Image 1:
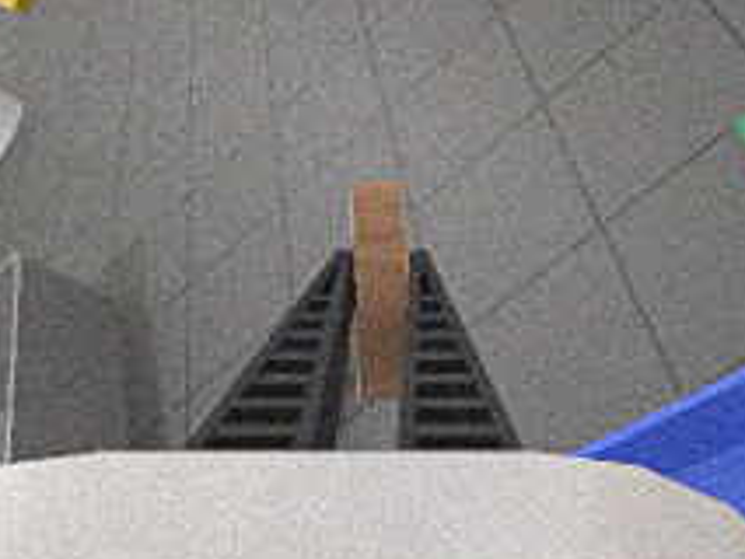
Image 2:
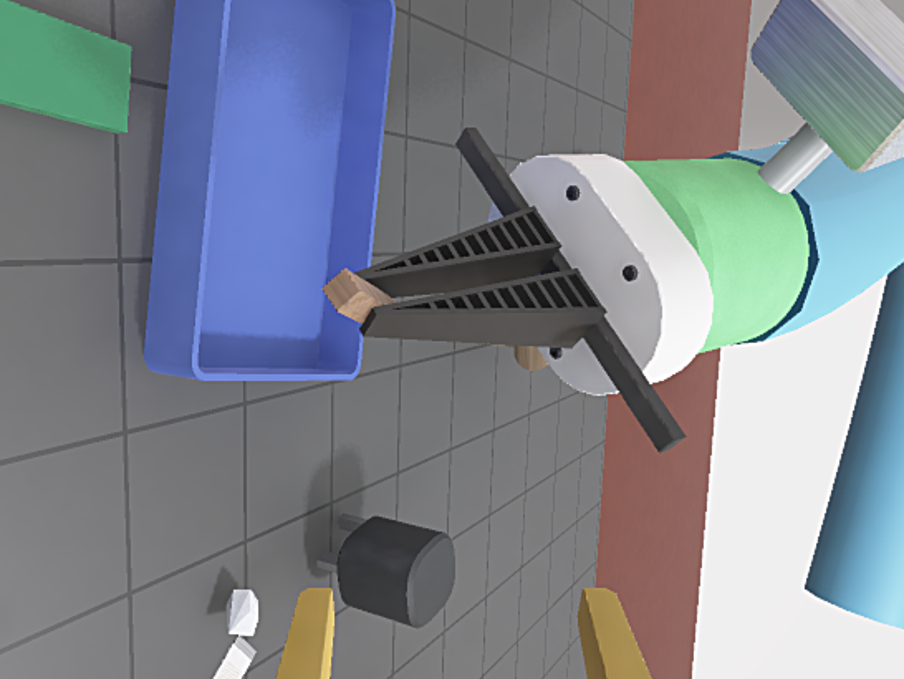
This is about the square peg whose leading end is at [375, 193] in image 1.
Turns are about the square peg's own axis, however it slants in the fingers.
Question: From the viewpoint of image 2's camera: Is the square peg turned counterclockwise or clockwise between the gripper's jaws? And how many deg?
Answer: 6° counterclockwise
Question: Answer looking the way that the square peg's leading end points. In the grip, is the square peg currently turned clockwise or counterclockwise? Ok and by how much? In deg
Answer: 6° clockwise
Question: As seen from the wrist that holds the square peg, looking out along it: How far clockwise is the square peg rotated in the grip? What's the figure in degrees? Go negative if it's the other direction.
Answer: 6
